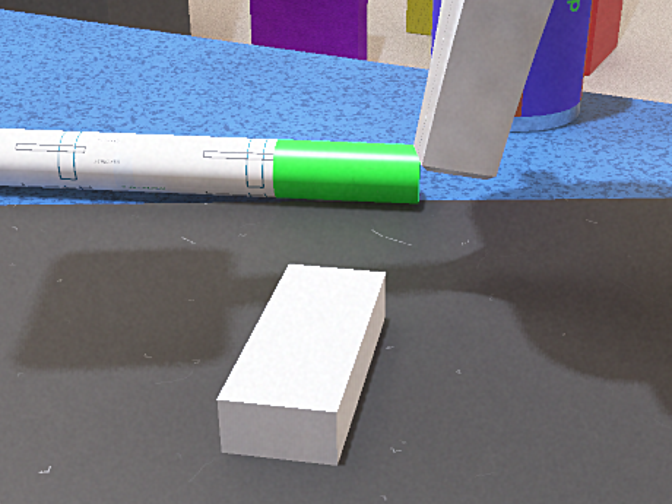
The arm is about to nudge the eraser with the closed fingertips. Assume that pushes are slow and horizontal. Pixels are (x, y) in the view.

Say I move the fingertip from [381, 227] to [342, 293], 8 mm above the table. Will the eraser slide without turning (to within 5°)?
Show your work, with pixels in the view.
In the view, it goes mostly down.
The center of mass is at [310, 354]. Projected to the push's height, it's at [310, 346].
The push's line passes through the center of mass.
Pushing down, through the center of mass, slides it with almost no turn.
Answer: Yes.
